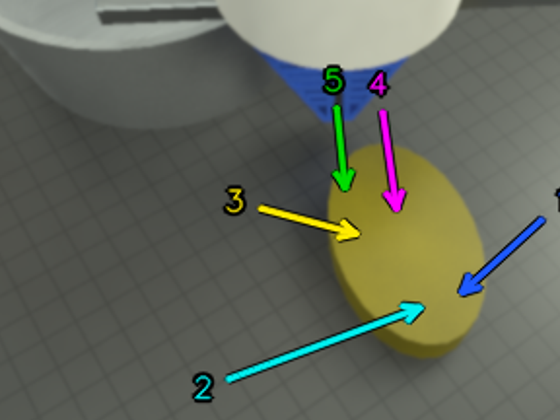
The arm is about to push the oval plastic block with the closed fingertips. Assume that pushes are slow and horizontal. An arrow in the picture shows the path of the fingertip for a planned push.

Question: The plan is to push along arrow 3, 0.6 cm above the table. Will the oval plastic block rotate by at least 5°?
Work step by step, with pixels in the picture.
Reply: The push goes from (260, 208) to (356, 233).
In the picture, it goes mostly right.
The center of mass is at (403, 246).
The push's line passes through the center of mass.
Pushing right, through the center of mass, slides it with almost no turn.
Answer: No.
